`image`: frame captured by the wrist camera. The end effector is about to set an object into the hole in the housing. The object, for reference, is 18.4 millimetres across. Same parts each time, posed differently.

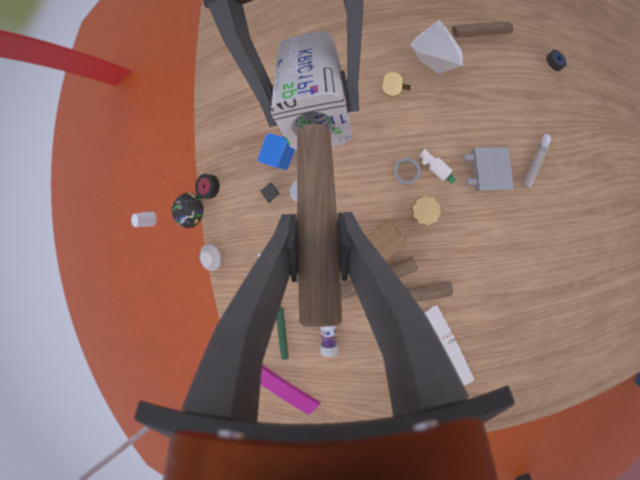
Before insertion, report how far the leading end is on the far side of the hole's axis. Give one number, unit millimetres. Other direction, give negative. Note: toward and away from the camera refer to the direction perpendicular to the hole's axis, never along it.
0.0
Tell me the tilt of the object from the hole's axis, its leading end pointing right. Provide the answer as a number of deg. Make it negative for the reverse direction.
0.0
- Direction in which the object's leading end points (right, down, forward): [-0.03, -0.96, 0.27]
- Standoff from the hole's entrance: 4.2 mm

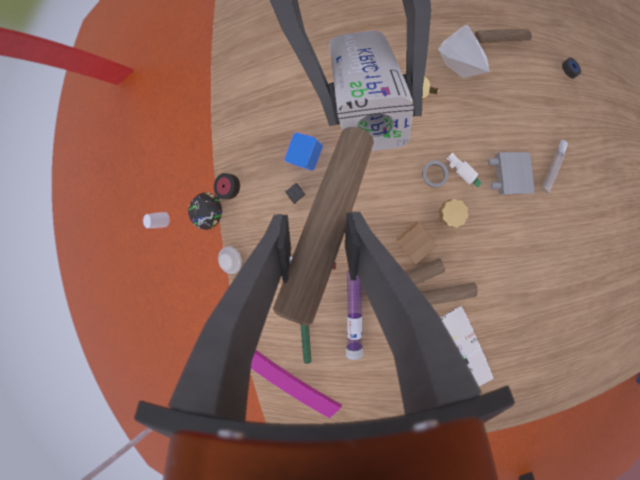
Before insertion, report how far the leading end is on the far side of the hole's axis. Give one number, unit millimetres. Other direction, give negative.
0.7
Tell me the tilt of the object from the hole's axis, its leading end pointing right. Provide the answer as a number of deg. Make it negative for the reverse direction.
21.1
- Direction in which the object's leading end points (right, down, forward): [0.34, -0.91, 0.24]
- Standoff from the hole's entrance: 3.0 mm

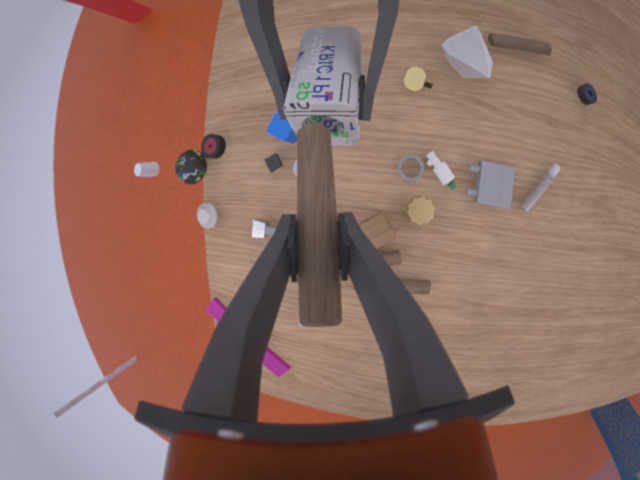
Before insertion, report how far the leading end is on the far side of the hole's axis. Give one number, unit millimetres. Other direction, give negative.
-2.4
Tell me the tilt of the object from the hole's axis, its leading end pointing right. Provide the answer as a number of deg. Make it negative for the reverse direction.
-8.6
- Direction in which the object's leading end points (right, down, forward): [-0.03, -0.96, 0.27]
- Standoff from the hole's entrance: 5.5 mm

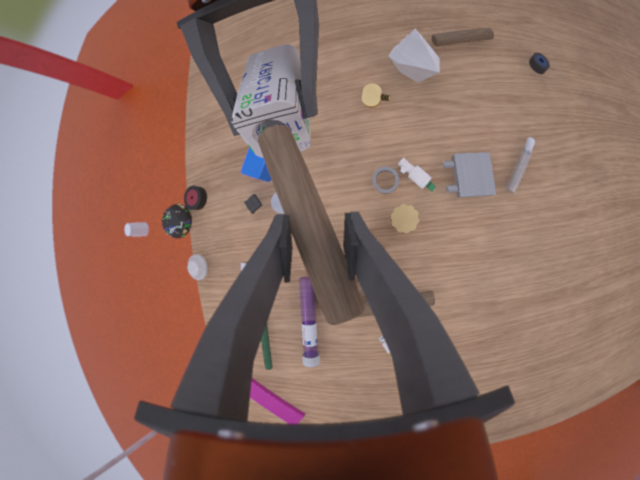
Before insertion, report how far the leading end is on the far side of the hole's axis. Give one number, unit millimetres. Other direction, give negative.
-12.3
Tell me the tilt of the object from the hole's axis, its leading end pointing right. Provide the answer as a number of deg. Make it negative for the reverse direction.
-21.0
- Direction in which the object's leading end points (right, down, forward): [-0.37, -0.91, 0.18]
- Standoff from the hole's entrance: 11.4 mm
